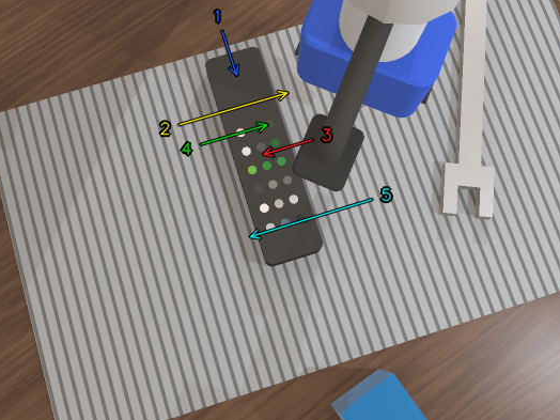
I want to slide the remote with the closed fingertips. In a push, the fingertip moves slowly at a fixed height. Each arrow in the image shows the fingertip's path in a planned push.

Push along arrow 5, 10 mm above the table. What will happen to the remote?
It slides, and turns clockwise by about 30° (seen from above).
